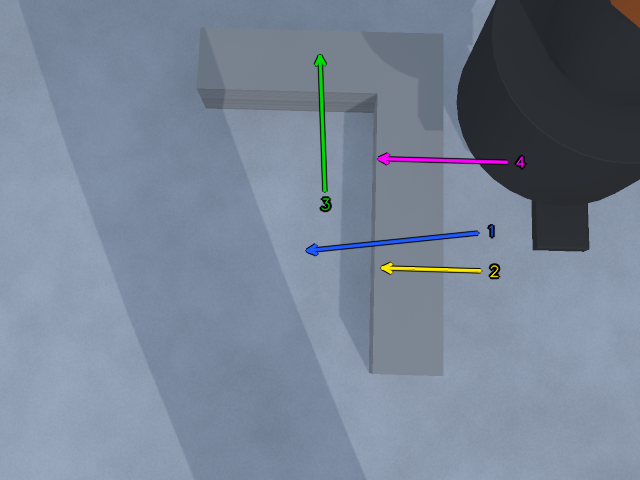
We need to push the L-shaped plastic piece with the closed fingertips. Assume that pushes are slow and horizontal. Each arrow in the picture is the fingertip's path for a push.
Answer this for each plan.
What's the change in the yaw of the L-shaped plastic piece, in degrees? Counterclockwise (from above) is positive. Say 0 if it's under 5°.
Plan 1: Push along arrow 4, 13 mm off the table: 0
